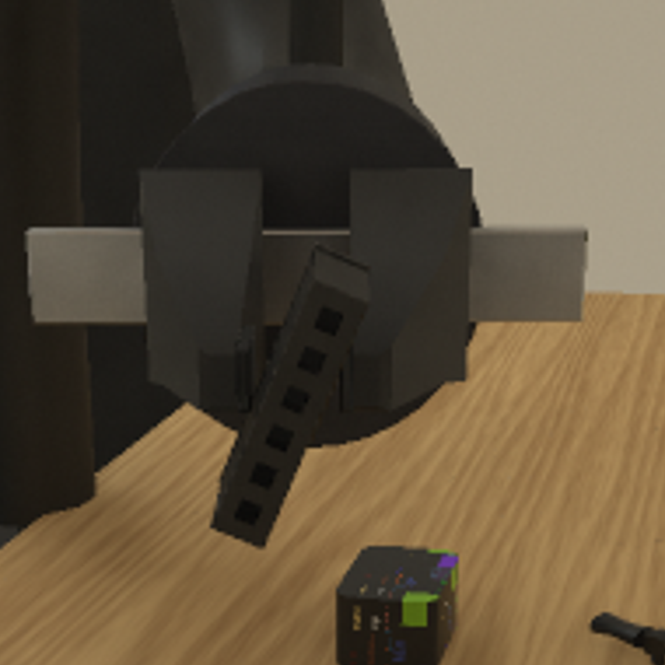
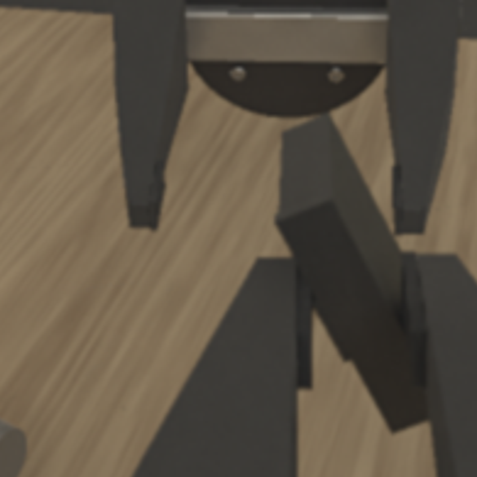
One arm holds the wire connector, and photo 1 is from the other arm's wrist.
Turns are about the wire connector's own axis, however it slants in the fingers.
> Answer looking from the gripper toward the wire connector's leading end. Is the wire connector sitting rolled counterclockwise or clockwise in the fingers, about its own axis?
Counterclockwise

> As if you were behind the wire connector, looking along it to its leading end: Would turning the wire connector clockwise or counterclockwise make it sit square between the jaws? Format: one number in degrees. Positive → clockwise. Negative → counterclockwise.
23

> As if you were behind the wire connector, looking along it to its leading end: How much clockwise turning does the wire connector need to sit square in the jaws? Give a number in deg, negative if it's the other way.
23
